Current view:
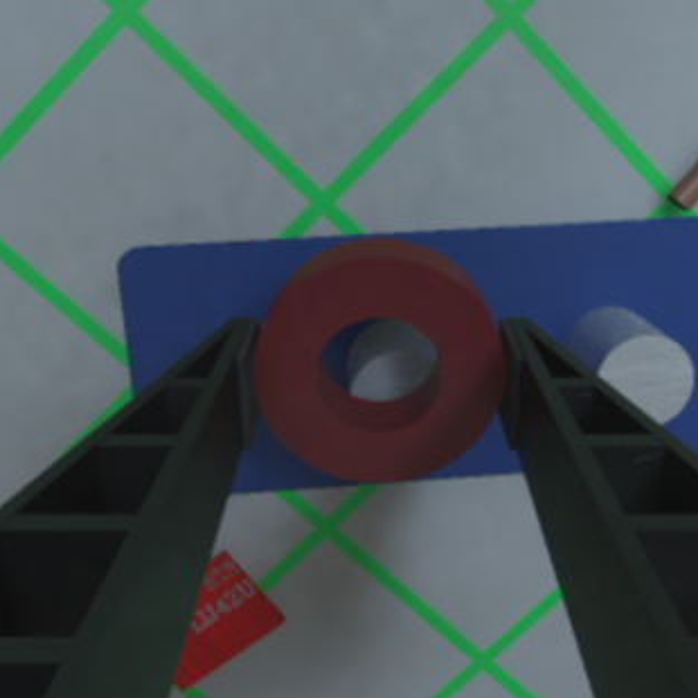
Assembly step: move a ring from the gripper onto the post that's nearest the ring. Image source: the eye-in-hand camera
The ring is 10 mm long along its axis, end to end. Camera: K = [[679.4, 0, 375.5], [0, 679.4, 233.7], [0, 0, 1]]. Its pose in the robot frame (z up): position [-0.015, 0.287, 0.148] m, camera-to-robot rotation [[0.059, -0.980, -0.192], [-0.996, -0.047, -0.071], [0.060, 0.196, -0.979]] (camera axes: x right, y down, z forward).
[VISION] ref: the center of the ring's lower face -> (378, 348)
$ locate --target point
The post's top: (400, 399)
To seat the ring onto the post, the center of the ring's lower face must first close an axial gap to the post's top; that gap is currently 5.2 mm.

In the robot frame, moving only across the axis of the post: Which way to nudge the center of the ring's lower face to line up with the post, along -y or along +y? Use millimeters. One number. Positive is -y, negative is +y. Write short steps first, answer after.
Move right ≈ 2.2 mm, along [0.25, -0.97, 0.00]
Move to the far side ≈ 13.2 mm, along [-0.97, -0.25, 0.00]
y: 2.2 × -0.97 + 13.2 × -0.25 = -5.4 mm
So: 5.4

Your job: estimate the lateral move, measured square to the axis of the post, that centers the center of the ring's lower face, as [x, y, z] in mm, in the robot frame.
[-12.3, -5.4, 0.0]

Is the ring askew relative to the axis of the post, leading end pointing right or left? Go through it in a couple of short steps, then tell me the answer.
Leading end at (378, 348)
10 mm back along its center line: (379, 375)
If it were straight, that would be at (382, 369)
The difference has a component of 4.5 px left
At about 5.83 px/mm, that's 4.5 / 5.83 = 0.8 mm
Its back end leans asin(0.8 / 10) = 5° that way, so its leading end points right
So: Right

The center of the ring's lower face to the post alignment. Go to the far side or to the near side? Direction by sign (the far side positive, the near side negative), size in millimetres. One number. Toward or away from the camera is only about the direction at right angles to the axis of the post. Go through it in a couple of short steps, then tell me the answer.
Leading end at (378, 348), post at (400, 399)
Gap along the axis ≈ 5.2 mm
Pushed straight on, it lands at (377, 339)
Its miss has a component of 63.5 px to the near side
Scale that way ≈ 4.81 px/mm
Offset = 63.5 / 4.81 = 13.2 mm
So: 13.2

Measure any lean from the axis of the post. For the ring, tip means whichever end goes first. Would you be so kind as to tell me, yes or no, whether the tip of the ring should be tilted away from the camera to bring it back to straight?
Yes

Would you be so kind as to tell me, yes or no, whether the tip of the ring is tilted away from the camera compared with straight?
No

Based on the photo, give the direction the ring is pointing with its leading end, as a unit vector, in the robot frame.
[0.10, -0.05, -0.99]

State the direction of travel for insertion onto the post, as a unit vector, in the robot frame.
[0.00, 0.00, -1.00]

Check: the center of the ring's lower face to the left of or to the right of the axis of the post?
Left

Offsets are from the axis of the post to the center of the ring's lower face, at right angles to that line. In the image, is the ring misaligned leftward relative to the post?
Yes

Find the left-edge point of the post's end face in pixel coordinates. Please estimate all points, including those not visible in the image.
(351, 409)

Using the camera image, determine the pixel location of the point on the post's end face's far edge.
(409, 444)

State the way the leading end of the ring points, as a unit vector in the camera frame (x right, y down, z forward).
[0.00, -0.29, 0.96]

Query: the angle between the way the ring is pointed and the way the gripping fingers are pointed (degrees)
0

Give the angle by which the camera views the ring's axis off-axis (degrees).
27
